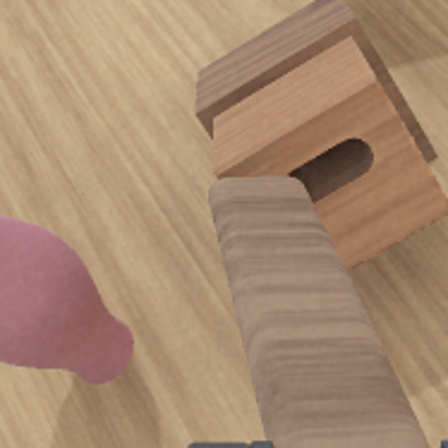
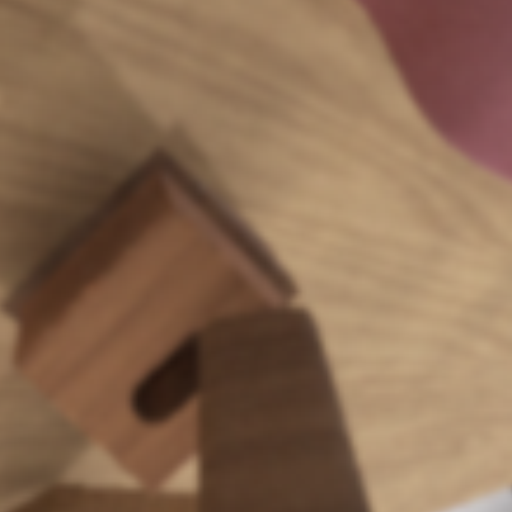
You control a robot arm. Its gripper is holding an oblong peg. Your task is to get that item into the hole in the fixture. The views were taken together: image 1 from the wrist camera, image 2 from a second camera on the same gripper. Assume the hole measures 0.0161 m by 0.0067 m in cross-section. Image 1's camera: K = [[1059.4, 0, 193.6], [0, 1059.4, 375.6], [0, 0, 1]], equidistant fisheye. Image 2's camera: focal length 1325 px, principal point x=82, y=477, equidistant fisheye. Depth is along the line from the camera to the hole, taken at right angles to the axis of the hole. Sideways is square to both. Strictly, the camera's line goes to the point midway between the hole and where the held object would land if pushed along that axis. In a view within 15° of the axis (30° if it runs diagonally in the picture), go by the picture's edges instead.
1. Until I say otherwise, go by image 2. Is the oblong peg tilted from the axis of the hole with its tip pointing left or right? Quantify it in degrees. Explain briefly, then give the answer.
Tip at x=258, y=334
50 mm back along its center line: x=279, y=482
If it were straight, that would be at x=324, y=471
The difference has a component of 46.2 px left
At about 10.4 px/mm, that's 46.2 / 10.4 = 4.4 mm
Its rear end leans asin(4.4 / 50) = 5° that way, so its tip points right
Final answer: right, 5°

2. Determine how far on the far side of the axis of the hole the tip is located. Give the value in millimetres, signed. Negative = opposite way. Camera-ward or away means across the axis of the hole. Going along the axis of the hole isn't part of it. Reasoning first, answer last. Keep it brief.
Image 2: tip at x=258, y=334, hole at x=180, y=377
Image 1: tip at x=257, y=195, hole at x=327, y=172
Let g be the gap along the axis, d the offset away from image 2's camera, and s the offset to the right in image 2
s ≈ 11.6 mm
In image 2 it looks -2.9 mm out along the axis: 0.3 g + 0.95 d - 0.11 s = -2.9
In image 1 it looks 0.3 mm out along the axis: 0.34 g - 0.93 d - 0.16 s = 0.3
Solving: g = 0.9 mm, d = -2.0 mm
Final answer: -2.0

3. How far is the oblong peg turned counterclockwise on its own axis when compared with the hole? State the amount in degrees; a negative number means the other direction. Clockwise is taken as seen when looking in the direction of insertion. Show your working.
Across its tip, its midline runs from x=199, y=344 to x=316, y=324
Matched to the hole, that would run from x=215, y=373 to x=301, y=294
So it's rolled about 33° clockwise
Final answer: -33

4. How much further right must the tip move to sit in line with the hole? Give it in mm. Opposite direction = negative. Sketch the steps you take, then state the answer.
Tip at x=258, y=334, hole at x=180, y=377
Gap along the axis ≈ 0.8 mm
Pushed straight in, it lands at x=257, y=333
Its miss has a component of 87.7 px right
Scale that way ≈ 7.55 px/mm
Offset = 87.7 / 7.55 = 11.6 mm
Final answer: -11.6
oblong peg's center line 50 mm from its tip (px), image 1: x=310, y=340
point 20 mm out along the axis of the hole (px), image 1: x=341, y=218
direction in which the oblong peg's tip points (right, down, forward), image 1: [-0.07, -0.49, 0.87]
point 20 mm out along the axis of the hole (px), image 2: x=192, y=426
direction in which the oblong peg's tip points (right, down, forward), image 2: [0.08, -0.38, 0.92]
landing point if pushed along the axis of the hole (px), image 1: x=257, y=194

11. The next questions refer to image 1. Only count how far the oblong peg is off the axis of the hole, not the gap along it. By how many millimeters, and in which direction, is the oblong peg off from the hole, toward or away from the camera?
1.3 mm away from the camera

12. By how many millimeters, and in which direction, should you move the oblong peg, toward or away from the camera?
1.3 mm toward the camera
